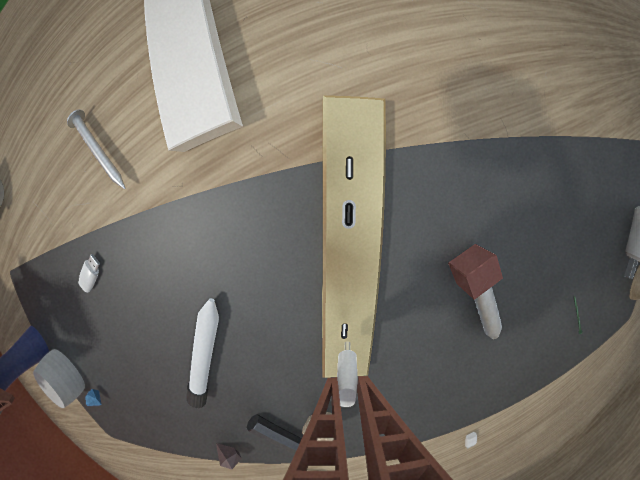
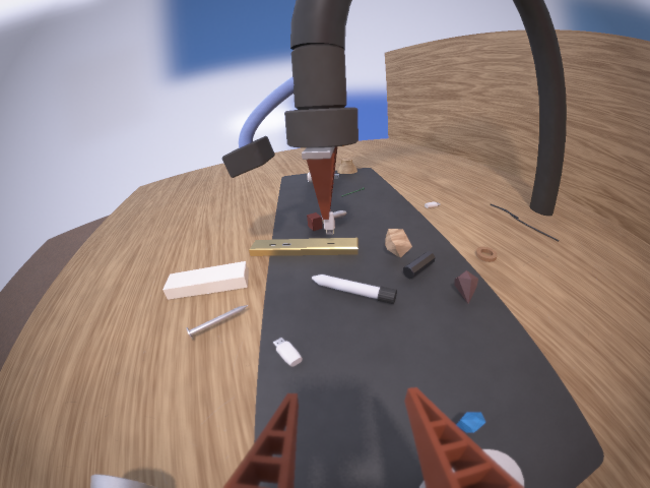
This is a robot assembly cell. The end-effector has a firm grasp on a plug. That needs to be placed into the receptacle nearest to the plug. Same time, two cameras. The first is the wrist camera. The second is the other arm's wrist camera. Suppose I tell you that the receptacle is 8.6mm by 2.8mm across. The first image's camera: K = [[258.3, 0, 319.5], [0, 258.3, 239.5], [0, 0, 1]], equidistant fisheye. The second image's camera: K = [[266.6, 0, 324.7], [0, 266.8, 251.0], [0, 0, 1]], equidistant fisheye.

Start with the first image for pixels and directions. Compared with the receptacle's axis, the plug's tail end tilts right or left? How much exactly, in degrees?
left, 6°
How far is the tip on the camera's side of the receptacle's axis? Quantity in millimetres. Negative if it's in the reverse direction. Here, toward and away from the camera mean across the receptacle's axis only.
0.1
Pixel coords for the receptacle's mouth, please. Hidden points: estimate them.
(344, 331)
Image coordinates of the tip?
(347, 349)
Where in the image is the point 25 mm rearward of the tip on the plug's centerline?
(346, 396)
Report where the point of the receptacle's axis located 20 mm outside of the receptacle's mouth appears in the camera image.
(349, 361)
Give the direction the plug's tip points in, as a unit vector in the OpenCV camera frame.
[0.09, -0.27, 0.96]
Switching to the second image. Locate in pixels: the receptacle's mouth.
(330, 243)
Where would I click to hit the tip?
(330, 233)
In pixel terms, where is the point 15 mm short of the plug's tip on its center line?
(329, 221)
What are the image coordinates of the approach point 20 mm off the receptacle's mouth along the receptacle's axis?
(329, 227)
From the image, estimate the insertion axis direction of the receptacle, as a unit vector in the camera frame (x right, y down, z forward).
[0.08, 0.85, 0.52]
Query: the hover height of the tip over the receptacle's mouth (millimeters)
12.5 mm
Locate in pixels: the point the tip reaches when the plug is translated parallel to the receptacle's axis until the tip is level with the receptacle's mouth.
(330, 243)
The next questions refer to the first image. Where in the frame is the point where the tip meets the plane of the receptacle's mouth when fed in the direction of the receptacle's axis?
(344, 331)
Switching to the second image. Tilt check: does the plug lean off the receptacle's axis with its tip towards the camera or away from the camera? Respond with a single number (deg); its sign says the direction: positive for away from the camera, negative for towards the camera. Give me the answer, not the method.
6
